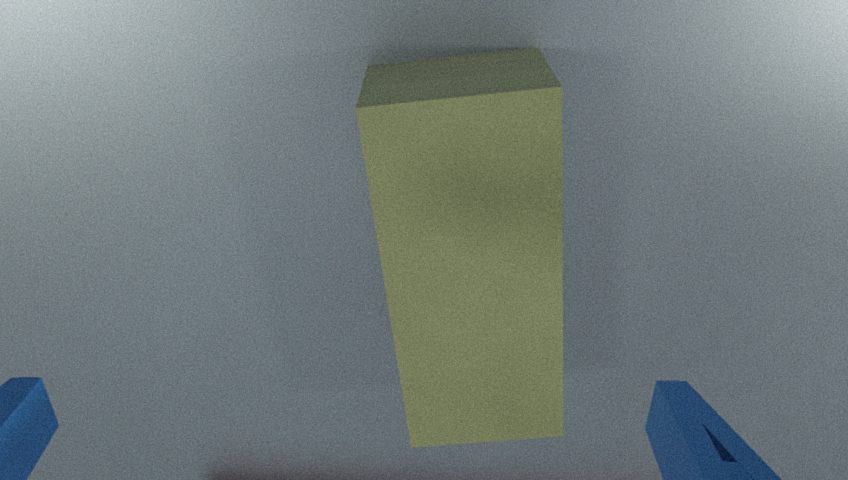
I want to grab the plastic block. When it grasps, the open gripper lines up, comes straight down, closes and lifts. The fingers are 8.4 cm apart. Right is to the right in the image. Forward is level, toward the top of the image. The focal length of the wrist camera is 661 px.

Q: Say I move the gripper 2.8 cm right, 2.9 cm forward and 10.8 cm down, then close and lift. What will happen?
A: The fingers miss it, and close on air.

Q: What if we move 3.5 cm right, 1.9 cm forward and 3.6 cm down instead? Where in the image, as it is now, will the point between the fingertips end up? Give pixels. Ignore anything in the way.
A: (564, 172)

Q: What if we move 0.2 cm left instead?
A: (333, 403)

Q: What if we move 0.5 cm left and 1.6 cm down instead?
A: (329, 332)

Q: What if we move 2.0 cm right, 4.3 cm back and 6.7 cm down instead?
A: (463, 345)
